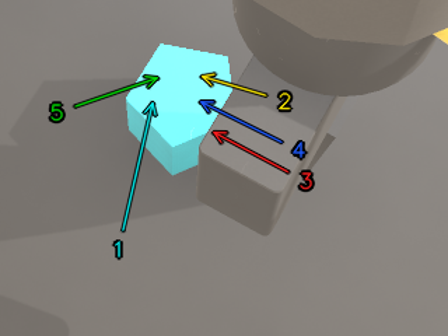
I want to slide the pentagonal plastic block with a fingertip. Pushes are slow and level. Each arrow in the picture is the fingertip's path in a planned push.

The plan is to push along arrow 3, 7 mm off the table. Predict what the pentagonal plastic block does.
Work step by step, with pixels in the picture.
The push goes from (288, 172) to (214, 132).
In the picture, it goes mostly left.
The center of mass is at (184, 109). Projected to the push's height, it's at (183, 118).
The push's line passes through the center of mass.
Pushing left, through the center of mass, slides it with almost no turn.
Answer: It slides along with almost no turn.
